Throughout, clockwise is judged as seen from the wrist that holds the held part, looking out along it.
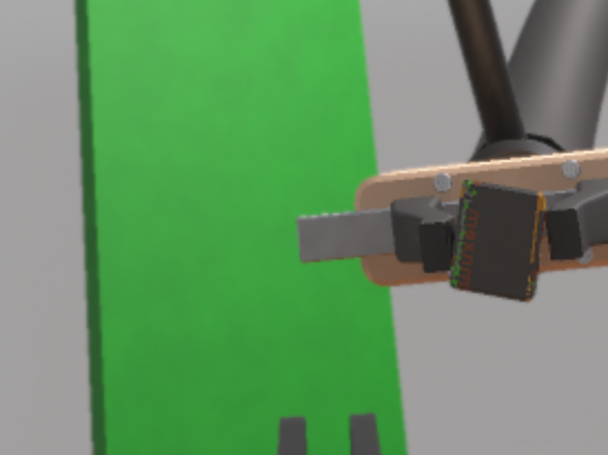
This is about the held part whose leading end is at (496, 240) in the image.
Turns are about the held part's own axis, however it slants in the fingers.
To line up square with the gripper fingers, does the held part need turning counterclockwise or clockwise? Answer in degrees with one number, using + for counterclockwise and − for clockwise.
-15.0
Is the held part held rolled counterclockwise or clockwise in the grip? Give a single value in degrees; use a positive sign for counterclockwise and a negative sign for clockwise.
15.0
